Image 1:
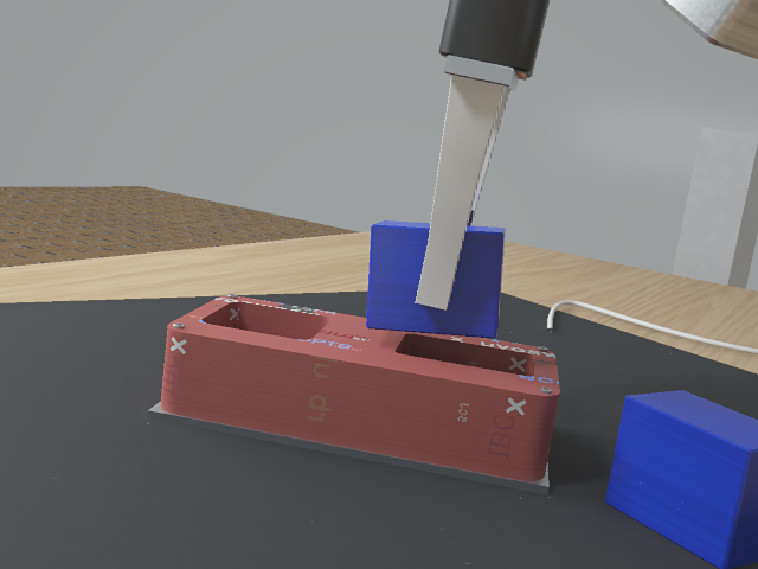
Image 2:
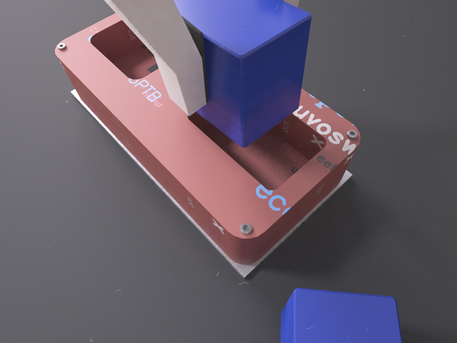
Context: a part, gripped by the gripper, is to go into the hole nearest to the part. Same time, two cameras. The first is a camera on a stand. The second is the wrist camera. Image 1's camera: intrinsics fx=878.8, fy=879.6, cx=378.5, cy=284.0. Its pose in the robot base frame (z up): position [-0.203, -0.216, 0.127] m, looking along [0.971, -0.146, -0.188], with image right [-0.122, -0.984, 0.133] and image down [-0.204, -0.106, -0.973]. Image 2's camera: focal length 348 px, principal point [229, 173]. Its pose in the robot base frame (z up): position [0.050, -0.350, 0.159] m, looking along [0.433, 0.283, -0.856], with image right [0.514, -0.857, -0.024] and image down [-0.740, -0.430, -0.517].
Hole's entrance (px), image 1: [466, 353]
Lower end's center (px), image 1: [434, 326]
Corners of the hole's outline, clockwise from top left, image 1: [406, 332], [533, 354], [534, 377], [393, 352]
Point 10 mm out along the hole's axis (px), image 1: [470, 330]
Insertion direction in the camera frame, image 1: [-0.13, 0.97, 0.19]
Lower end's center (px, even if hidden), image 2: [230, 98]
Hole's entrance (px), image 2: [255, 128]
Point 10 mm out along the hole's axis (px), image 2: [256, 113]
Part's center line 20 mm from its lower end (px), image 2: [227, 58]
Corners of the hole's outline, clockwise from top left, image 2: [184, 115], [242, 76], [330, 142], [271, 193]
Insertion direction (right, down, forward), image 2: [0.02, 0.52, 0.86]
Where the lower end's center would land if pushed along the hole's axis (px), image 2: [230, 112]
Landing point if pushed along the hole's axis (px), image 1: [431, 348]
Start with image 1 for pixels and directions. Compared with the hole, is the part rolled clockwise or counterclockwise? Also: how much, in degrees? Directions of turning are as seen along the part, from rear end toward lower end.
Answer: 0 deg
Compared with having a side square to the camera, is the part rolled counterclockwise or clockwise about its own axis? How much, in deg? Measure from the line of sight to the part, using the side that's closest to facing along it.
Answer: 5 deg clockwise
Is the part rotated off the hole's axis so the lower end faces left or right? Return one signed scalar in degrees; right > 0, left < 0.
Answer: +5
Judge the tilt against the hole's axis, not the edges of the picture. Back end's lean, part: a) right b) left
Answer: b
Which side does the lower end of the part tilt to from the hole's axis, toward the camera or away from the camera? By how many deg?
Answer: 3 deg toward
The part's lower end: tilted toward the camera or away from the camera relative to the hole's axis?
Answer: Toward
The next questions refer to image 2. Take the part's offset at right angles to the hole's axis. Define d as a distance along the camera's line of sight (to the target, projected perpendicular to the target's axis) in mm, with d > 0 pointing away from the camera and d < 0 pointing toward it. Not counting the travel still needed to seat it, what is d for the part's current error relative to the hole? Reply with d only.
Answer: 9.4
